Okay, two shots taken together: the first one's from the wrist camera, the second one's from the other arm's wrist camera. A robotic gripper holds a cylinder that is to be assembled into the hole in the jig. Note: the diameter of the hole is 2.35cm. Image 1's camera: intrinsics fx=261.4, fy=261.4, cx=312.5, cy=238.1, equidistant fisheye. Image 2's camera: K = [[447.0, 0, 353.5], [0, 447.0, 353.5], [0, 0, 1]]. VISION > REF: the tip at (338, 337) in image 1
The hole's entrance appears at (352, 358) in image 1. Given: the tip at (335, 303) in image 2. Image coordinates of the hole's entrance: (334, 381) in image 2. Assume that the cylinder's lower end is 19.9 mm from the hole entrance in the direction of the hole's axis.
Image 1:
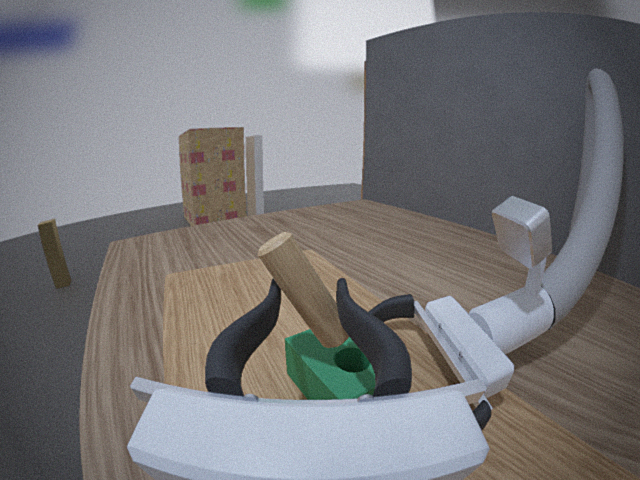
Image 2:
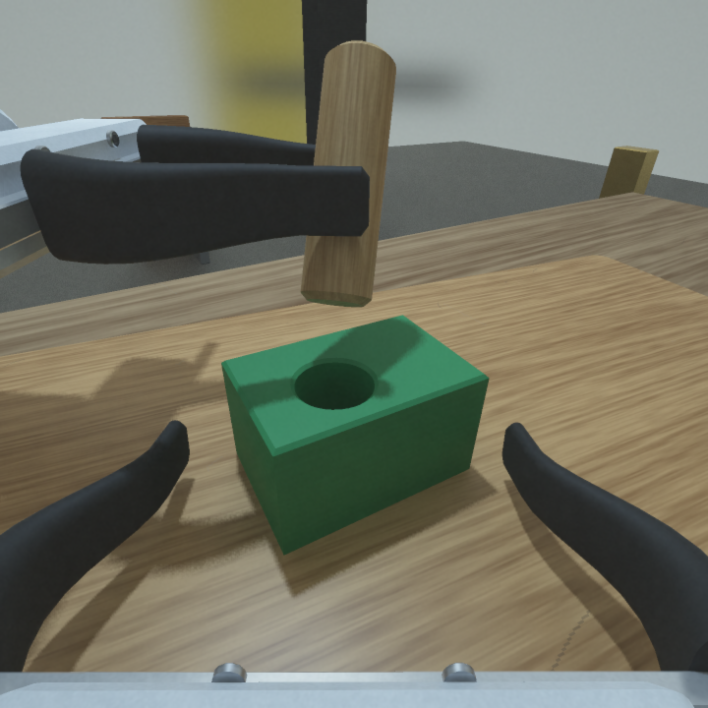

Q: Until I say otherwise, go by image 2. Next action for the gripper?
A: Tilt the cylinder's rear end 6° to the left and 31° nearer to the camera, pivoting on its tip. Move the cylinder 11 mm nearer to the camera. Then push it straight in.
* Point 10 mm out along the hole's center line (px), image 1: (354, 347)
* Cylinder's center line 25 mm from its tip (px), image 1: (316, 307)
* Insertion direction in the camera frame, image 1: [-0.01, 0.94, 0.33]
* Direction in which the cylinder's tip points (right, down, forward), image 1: [0.51, 0.83, 0.23]
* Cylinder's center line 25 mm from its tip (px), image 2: (344, 216)
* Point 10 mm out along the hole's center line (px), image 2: (334, 352)
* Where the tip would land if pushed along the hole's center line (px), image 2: (335, 360)
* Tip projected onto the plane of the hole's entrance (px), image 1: (335, 359)
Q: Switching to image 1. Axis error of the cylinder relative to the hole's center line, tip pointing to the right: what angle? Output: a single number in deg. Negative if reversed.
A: 32
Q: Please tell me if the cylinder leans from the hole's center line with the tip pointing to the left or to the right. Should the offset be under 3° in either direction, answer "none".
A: Right
